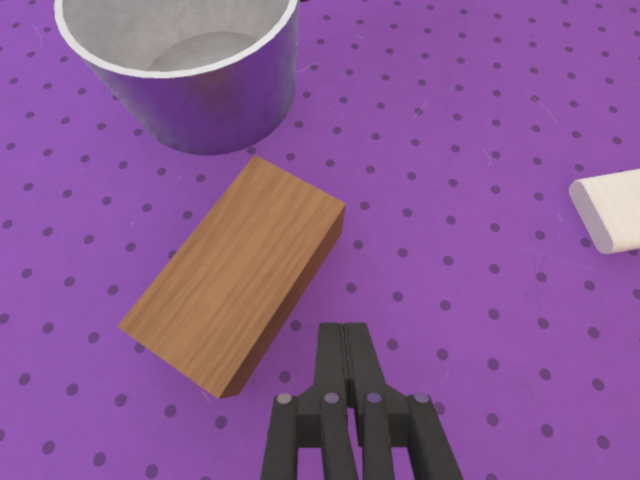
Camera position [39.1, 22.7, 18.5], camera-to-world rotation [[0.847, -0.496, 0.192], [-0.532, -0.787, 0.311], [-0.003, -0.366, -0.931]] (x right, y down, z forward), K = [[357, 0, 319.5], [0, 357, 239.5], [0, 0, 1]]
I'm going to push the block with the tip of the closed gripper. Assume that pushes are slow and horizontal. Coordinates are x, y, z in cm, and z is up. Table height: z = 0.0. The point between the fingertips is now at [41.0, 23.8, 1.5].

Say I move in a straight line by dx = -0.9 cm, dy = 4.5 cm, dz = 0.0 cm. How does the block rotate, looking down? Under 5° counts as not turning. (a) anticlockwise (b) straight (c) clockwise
a
